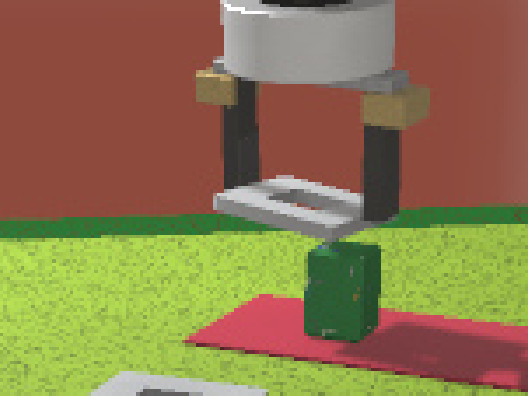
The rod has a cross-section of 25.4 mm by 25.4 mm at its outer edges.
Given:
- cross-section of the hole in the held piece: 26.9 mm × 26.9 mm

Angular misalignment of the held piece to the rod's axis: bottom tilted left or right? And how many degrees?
5 degrees left
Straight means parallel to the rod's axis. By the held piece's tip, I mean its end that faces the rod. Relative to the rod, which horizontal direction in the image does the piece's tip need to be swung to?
Right
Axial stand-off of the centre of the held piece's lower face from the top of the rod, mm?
11.9 mm
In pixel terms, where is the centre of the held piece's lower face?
(305, 214)
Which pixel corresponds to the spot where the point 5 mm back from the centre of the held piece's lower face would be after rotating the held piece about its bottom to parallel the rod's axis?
(305, 202)
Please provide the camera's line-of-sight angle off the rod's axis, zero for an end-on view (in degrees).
78
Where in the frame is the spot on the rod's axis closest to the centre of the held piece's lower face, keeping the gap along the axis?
(345, 219)
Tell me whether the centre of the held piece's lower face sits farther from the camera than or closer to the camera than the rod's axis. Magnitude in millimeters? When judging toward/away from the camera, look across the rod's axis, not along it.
Unclear from this view: probably between 5.0 mm closer and 24.0 mm farther. I'd look again from closer, or from another side.
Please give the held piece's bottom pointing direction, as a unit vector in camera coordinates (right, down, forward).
[-0.09, 0.95, 0.28]
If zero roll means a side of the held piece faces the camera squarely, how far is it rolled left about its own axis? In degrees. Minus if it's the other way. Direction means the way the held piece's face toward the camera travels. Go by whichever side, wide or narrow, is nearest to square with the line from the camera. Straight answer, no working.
29
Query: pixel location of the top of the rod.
(344, 246)
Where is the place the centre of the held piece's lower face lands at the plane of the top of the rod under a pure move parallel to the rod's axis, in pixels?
(304, 241)
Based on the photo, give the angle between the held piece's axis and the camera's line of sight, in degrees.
76
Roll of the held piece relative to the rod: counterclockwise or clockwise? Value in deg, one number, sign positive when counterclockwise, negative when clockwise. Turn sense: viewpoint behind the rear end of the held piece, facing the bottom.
-11
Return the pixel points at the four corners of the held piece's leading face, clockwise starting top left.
(210, 209), (283, 189), (398, 218), (330, 242)
